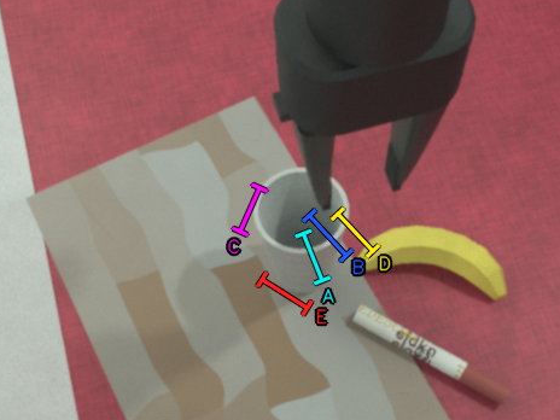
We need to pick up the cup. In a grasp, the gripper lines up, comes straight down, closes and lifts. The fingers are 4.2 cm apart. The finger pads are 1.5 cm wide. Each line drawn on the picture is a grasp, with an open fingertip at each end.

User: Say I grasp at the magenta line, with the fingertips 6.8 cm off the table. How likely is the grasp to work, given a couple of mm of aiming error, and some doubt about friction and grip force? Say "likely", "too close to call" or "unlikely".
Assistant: unlikely
